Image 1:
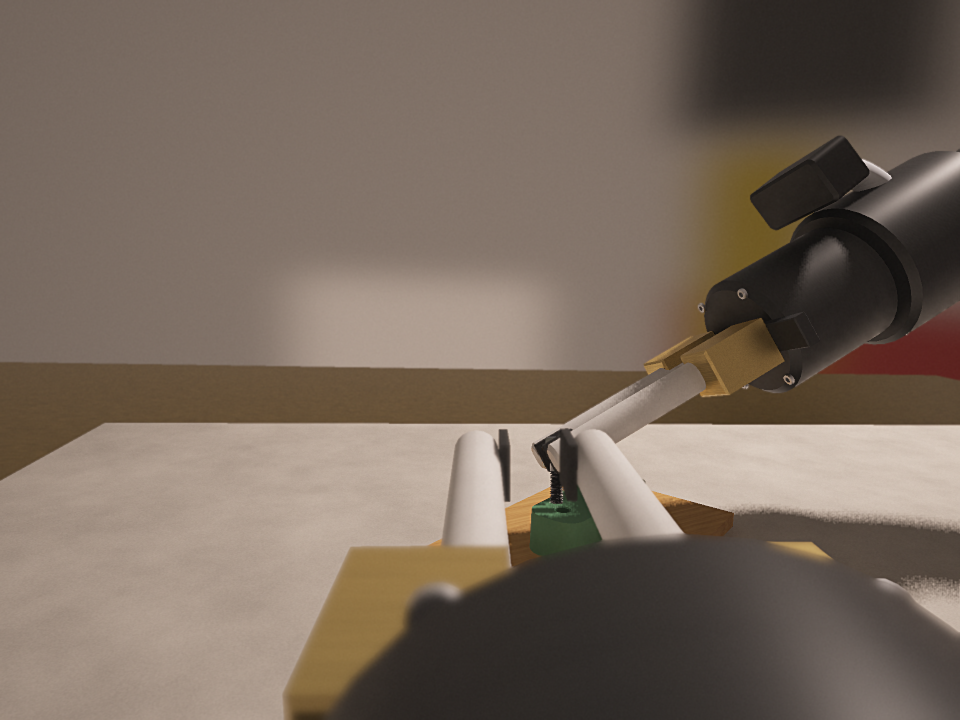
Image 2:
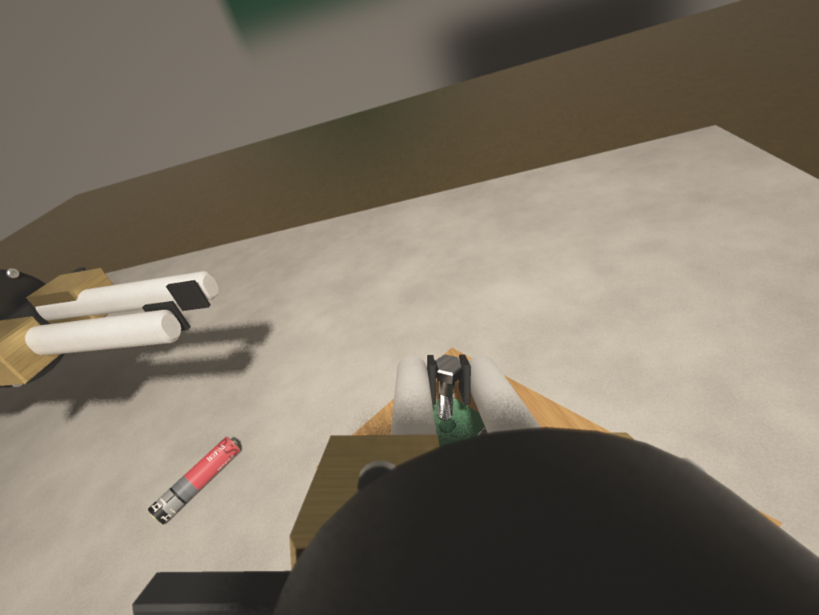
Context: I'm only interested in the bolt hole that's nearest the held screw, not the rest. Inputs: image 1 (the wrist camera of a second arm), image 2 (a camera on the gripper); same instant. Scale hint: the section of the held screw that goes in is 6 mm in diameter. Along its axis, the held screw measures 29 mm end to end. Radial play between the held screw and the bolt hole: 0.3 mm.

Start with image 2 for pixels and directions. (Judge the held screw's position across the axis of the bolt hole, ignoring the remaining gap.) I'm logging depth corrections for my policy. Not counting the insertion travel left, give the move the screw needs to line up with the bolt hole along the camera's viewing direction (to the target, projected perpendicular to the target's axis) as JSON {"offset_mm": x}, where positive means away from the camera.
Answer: {"offset_mm": -2.8}
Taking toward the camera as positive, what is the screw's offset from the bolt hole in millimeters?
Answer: -2.8 mm
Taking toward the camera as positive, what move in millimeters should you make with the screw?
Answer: 2.8 mm
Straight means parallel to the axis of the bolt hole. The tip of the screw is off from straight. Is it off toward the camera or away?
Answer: away
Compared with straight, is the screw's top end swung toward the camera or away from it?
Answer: The top end is swung toward the camera.
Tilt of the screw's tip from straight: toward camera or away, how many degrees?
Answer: Away, 4.5°
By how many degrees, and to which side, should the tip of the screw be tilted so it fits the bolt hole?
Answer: 14.3° to the right
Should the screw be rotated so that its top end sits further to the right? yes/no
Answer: no
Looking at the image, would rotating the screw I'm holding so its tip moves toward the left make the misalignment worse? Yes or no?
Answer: Yes
